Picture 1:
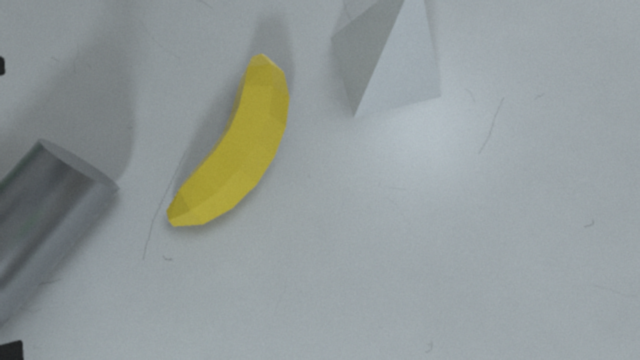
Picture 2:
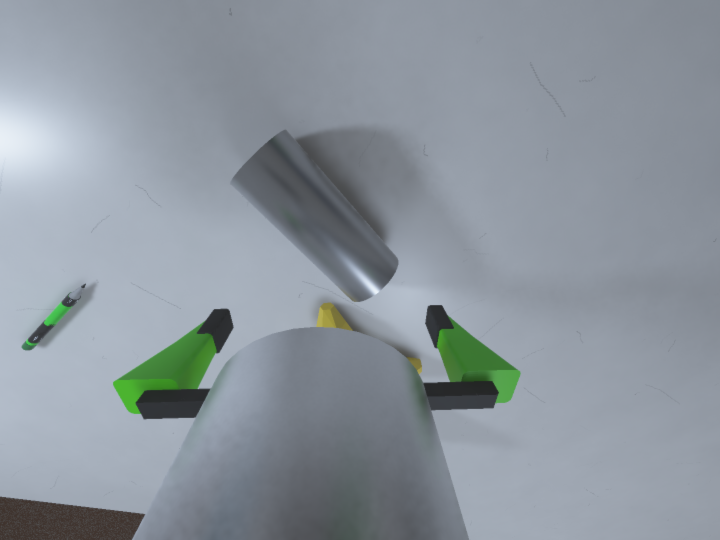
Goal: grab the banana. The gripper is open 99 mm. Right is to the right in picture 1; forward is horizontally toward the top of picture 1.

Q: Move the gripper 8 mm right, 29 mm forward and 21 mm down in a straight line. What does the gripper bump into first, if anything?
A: Nothing
